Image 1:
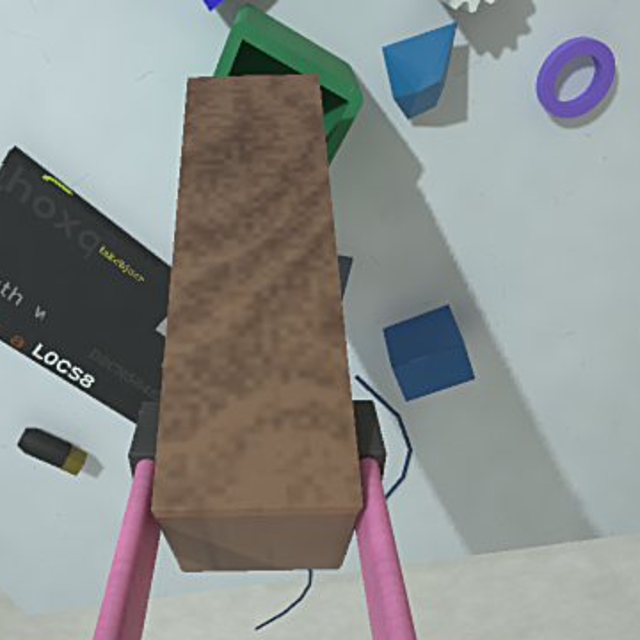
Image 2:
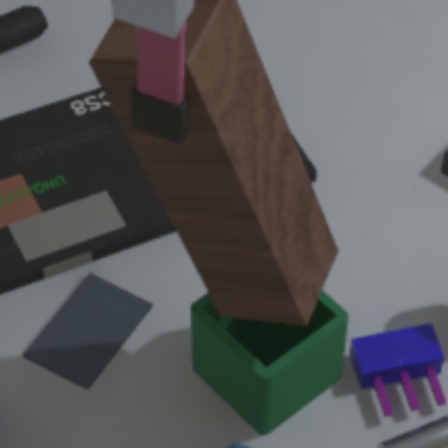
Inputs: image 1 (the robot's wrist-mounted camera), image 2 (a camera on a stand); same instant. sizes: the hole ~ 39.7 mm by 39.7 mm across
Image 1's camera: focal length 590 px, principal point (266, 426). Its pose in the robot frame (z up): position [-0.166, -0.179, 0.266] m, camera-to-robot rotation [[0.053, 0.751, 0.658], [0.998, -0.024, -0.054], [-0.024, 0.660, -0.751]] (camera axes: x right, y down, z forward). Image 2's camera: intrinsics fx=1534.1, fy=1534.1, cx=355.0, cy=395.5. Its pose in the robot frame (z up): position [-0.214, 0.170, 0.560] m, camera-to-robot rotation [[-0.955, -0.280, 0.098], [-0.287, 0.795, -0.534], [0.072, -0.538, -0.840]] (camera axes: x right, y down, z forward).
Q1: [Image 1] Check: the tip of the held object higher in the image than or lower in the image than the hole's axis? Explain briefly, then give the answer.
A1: Leading end at (254, 134), hole at (270, 130)
Gap along the axis ≈ 13.9 mm
Pushed straight in, it lands at (256, 122)
Its miss has a component of 7.5 px toward the top of the picture
Scale that way ≈ 3.15 px/mm
Offset = 7.5 / 3.15 = 2.4 mm
Final answer: higher
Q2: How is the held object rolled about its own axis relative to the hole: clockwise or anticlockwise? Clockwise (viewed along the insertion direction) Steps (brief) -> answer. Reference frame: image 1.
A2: Across its leading end, its midline runs from (198, 135) to (311, 132)
Matched to the hole, that would run from (201, 110) to (304, 155)
So it's rolled about 27° anticlockwise
Final answer: anticlockwise
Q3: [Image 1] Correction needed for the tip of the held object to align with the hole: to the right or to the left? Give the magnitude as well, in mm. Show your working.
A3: Leading end at (254, 134), hole at (270, 130)
Gap along the axis ≈ 13.9 mm
Pushed straight in, it lands at (256, 122)
Its miss has a component of 13.8 px to the left
Scale that way ≈ 2.9 px/mm
Offset = 13.8 / 2.9 = 4.8 mm
Final answer: 4.8 mm right
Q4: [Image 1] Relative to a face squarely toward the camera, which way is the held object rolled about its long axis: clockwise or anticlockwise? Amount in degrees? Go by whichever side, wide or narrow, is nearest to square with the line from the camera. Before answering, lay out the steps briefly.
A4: Across its leading end, its midline runs from (198, 135) to (311, 132)
Square to the camera, that would run from (198, 134) to (311, 133)
So it's rolled about 1° anticlockwise
Final answer: 1° anticlockwise
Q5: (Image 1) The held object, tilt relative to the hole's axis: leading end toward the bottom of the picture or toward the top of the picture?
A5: up
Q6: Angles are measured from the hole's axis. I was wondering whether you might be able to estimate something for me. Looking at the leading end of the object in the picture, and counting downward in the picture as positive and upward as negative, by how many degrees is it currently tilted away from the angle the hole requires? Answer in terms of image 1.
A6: -19°
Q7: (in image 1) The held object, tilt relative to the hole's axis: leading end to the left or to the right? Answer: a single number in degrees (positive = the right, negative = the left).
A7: -2
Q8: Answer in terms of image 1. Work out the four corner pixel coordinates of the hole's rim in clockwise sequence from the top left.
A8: (242, 38), (349, 101), (293, 206), (195, 156)
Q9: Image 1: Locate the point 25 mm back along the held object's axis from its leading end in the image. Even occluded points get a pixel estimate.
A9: (255, 185)
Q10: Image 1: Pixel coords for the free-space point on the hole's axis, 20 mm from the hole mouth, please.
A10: (269, 147)
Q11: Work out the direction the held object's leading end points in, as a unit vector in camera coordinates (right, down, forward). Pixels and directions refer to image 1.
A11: [-0.02, -0.87, 0.49]
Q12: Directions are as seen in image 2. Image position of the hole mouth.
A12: (269, 311)
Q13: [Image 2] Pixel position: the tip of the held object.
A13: (280, 284)
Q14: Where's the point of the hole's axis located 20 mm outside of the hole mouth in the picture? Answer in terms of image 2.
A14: (271, 282)
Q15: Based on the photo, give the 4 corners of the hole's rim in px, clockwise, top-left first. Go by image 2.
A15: (201, 307), (273, 257), (337, 315), (266, 368)
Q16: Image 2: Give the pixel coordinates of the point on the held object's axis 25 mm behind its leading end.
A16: (261, 244)
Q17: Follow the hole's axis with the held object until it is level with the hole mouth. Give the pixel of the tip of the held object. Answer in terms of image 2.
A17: (279, 304)
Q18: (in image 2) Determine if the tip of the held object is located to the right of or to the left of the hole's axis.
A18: right
